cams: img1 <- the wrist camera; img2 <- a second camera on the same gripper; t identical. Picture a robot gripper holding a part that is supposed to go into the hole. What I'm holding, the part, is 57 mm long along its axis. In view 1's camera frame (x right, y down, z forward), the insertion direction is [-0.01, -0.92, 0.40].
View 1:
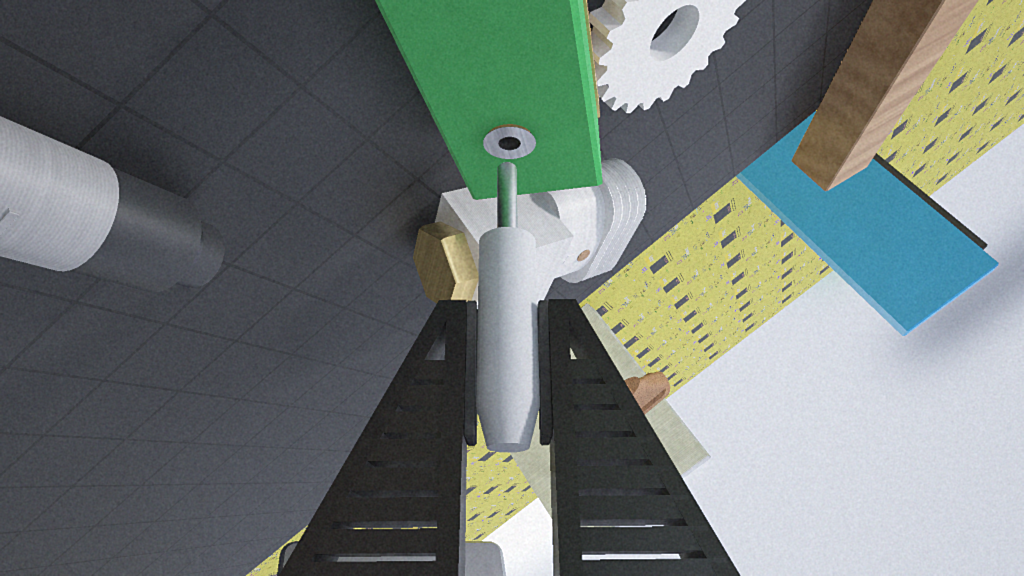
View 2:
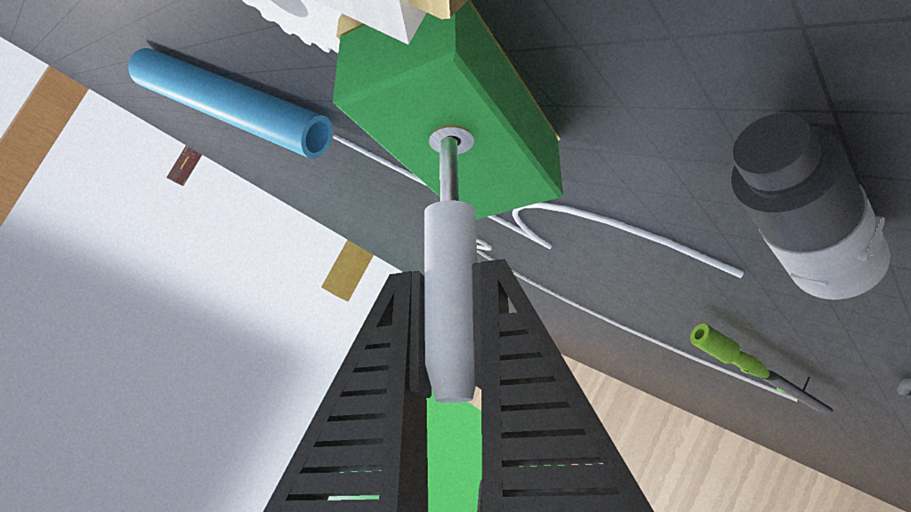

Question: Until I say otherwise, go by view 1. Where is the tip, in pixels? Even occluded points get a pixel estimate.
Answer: (506, 166)
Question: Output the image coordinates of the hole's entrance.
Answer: (509, 143)
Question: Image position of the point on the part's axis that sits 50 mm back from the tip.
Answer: (508, 404)
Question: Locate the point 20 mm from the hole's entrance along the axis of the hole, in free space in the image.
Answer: (510, 231)
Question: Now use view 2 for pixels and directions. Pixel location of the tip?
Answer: (448, 140)
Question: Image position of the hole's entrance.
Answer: (451, 141)
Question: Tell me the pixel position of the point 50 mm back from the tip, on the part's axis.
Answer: (453, 361)
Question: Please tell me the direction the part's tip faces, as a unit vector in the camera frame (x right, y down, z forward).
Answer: [-0.02, -0.93, 0.37]
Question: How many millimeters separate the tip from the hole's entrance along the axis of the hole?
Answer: 2.7 mm
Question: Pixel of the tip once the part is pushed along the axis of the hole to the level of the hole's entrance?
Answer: (448, 130)
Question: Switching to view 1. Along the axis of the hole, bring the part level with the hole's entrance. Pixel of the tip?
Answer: (506, 155)
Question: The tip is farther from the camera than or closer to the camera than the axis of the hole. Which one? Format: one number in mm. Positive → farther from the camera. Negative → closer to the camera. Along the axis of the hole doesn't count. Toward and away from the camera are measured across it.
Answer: +4.1
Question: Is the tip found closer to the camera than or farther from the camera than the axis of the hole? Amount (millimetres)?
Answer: Farther, 4.1 mm
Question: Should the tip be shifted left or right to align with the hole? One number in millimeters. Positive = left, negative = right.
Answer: -0.6
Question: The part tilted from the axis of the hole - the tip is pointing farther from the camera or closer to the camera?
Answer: Farther
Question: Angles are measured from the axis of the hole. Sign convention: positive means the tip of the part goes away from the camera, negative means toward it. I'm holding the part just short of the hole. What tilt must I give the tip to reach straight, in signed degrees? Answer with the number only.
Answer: -3.3
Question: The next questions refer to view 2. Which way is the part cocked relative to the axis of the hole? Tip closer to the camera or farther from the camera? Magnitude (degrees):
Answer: Closer, 3.1°
